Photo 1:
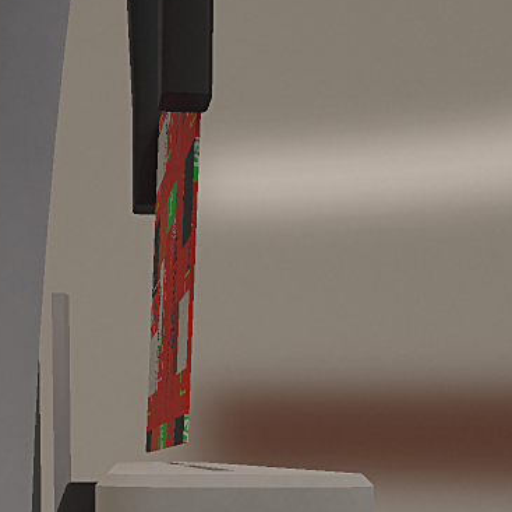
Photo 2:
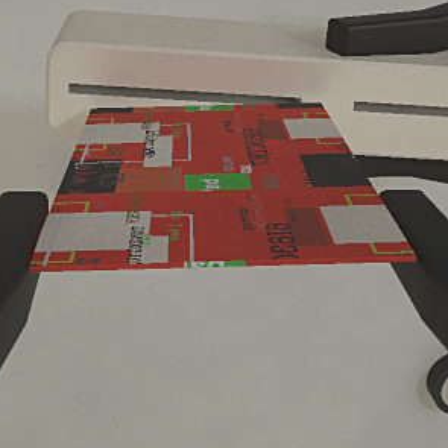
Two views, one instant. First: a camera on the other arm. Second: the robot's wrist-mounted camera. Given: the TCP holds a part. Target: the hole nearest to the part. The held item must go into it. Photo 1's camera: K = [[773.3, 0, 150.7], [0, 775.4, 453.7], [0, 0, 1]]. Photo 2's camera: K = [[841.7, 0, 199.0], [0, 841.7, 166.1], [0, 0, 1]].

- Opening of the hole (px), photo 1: (169, 462)
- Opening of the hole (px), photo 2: (185, 95)
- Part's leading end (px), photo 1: (163, 448)

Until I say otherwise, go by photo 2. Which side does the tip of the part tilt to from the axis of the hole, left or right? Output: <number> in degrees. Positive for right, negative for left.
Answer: 1
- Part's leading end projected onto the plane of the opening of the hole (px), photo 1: (163, 463)

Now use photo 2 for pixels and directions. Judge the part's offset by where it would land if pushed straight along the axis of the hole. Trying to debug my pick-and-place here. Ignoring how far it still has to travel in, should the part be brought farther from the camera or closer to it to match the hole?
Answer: Closer

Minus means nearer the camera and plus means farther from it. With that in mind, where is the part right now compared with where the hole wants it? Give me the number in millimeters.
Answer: +2.6 mm
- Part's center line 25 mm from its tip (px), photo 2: (209, 137)

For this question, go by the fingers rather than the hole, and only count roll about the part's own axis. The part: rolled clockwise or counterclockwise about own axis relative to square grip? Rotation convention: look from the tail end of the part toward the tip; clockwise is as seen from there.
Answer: Counterclockwise
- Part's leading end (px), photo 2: (206, 107)
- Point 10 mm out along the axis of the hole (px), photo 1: (169, 418)

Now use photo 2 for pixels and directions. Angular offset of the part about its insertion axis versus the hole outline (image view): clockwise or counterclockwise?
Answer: counterclockwise
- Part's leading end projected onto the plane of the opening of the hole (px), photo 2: (205, 103)
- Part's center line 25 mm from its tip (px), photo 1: (168, 335)
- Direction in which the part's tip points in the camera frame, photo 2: [-0.02, -0.32, 0.95]

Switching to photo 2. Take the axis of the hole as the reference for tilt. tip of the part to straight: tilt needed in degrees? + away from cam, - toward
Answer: -3°

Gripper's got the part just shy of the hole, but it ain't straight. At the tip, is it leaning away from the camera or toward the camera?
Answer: Away
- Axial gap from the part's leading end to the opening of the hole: 3.2 mm

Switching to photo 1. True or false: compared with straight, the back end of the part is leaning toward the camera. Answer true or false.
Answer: false
